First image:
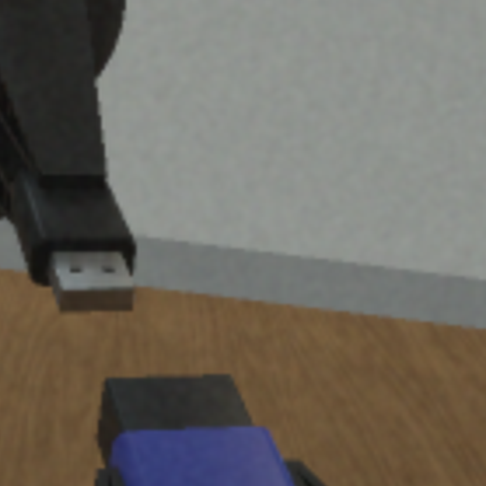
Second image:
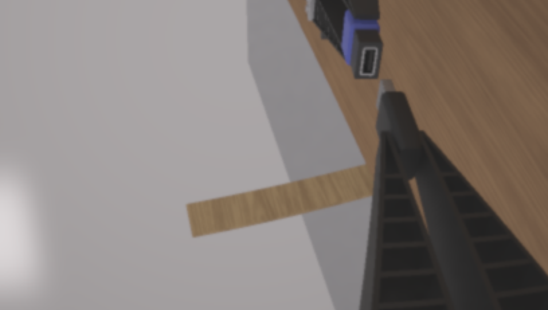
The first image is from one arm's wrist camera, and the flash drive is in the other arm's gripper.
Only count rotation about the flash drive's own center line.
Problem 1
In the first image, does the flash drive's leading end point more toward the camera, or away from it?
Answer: toward
